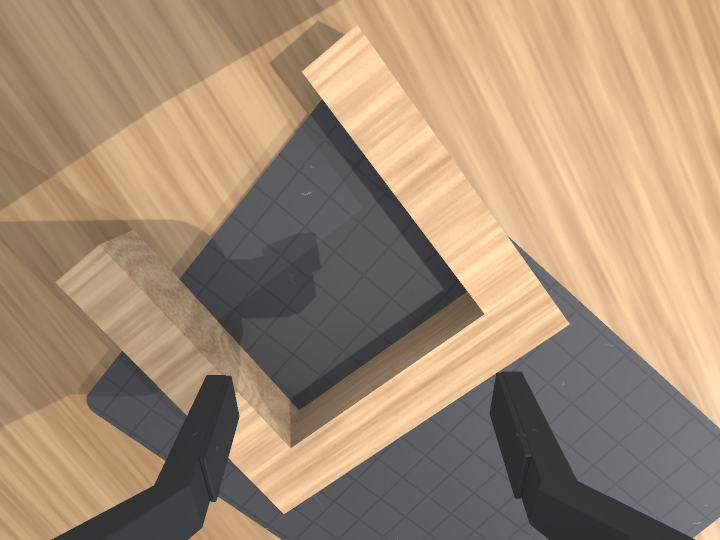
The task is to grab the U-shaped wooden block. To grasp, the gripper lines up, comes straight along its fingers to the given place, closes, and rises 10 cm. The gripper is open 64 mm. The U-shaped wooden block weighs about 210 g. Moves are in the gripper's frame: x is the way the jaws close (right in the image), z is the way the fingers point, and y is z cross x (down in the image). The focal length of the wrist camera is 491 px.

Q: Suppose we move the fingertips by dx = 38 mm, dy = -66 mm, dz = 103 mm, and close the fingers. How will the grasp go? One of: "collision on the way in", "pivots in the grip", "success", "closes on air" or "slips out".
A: closes on air

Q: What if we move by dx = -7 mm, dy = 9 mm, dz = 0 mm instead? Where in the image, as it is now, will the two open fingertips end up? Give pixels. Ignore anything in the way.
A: (213, 422) and (460, 419)

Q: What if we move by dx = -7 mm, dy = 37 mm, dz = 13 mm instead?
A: (239, 453) and (445, 450)
